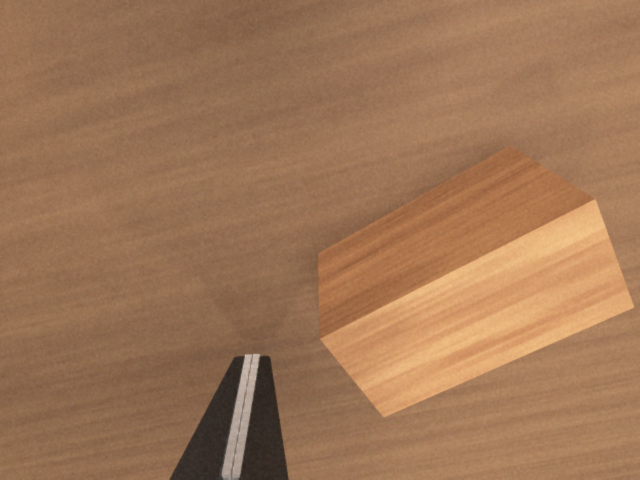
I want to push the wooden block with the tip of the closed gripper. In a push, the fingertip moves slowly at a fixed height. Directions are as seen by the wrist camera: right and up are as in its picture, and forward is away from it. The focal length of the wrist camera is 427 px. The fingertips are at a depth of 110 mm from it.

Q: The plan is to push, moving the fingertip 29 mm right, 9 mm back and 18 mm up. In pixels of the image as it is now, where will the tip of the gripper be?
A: [372, 301]

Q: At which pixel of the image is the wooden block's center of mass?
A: [449, 276]

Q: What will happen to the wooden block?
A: It slides along with almost no turn.

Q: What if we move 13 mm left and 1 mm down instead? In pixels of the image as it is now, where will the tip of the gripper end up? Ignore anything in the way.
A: [202, 372]

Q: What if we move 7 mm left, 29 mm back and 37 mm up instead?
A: [194, 218]

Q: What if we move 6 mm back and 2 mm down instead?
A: [250, 384]
